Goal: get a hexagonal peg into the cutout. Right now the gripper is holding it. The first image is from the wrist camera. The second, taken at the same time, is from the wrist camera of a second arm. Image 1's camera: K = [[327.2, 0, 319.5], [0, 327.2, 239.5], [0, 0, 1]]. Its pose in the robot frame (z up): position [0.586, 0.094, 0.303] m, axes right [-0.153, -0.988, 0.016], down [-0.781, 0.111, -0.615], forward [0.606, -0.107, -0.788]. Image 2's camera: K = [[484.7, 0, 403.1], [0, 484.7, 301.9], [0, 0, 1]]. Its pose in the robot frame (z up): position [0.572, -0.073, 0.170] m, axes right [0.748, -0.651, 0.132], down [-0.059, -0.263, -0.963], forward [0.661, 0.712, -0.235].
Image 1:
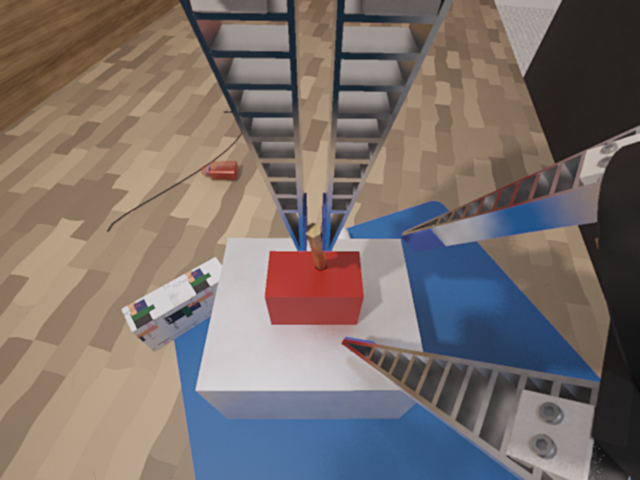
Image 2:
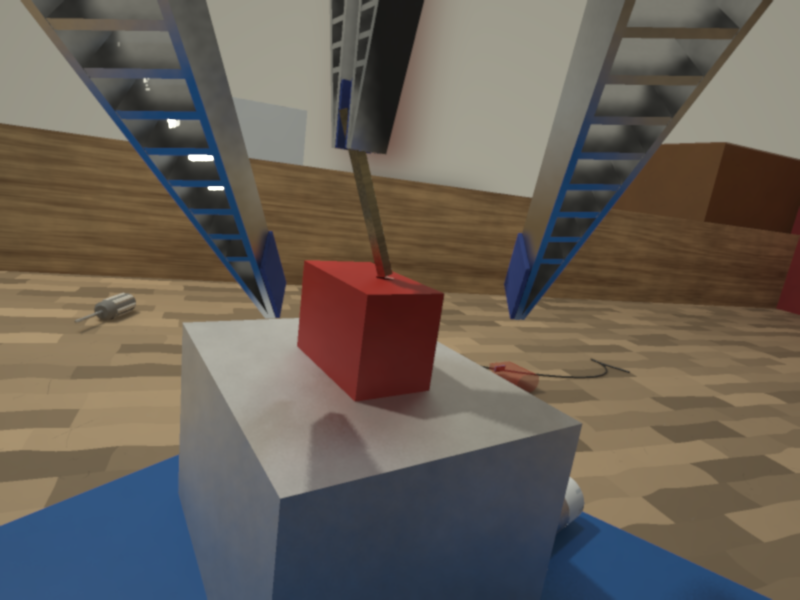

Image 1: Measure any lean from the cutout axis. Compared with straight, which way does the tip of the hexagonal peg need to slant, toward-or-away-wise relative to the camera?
Toward the camera
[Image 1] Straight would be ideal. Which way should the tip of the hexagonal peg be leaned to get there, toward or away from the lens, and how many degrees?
Toward the lens, 20°
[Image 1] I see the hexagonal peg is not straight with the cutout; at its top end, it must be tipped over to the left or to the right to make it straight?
It must be tipped to the right.
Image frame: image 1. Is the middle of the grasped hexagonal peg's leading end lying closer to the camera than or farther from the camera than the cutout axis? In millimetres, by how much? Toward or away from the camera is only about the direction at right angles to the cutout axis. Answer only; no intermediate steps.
0 mm
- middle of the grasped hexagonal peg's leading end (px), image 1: (320, 264)
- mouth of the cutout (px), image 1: (320, 265)
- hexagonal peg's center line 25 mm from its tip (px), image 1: (318, 253)
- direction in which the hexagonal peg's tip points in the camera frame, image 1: [0.06, 0.31, 0.95]
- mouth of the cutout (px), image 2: (385, 278)
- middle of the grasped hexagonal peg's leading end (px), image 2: (385, 274)
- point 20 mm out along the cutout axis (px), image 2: (391, 228)
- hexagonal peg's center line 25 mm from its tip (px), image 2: (371, 213)
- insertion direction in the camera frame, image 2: [-0.13, 0.96, 0.24]
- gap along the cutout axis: 2 mm
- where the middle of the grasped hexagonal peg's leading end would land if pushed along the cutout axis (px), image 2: (384, 278)
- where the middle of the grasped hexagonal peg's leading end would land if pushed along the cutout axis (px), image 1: (320, 266)
